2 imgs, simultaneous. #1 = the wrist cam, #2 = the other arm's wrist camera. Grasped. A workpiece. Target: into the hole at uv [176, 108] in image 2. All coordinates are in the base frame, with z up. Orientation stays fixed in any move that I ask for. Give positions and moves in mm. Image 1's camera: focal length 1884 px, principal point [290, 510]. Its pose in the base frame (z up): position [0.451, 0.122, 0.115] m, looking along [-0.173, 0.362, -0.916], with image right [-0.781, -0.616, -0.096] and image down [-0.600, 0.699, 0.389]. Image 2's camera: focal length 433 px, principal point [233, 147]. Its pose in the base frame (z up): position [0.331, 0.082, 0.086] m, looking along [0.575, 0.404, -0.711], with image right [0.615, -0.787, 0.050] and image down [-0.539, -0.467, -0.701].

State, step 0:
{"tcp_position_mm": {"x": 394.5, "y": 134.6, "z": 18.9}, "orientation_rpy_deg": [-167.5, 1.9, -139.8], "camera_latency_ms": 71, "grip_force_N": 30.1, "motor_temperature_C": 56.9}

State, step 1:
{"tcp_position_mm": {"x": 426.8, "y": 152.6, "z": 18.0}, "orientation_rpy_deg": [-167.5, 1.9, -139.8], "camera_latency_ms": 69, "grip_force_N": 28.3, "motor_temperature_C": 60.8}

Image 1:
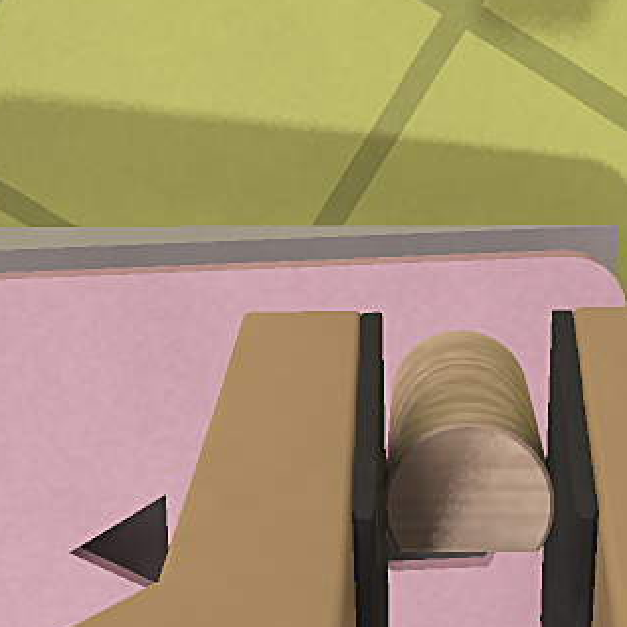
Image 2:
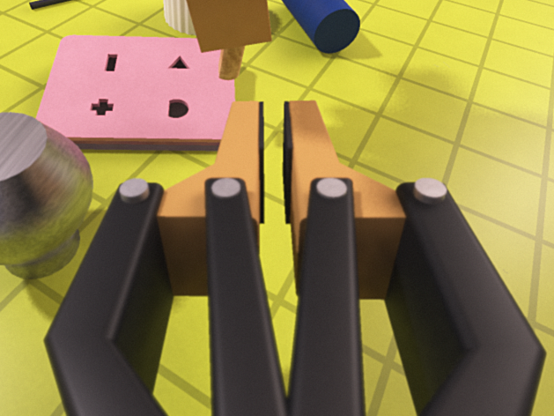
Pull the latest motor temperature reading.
60.8 C

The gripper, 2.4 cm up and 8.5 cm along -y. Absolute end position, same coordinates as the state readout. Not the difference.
{"x": 426.8, "y": 67.6, "z": 42.0}

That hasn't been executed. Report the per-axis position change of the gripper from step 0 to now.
{"x": 32.3, "y": 18.0, "z": -0.9}

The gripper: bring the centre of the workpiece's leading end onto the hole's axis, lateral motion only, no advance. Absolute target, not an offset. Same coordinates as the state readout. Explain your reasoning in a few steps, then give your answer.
Now at {"x": 426.8, "y": 152.6, "z": 18.0}
Move by {"x": -11.9, "y": 12.8, "z": -0.1}
x: 426.8 - 11.9 = 414.9
y: 152.6 + 12.8 = 165.4
z: 18.0 - 0.1 = 17.9
=> {"x": 414.9, "y": 165.4, "z": 17.9}
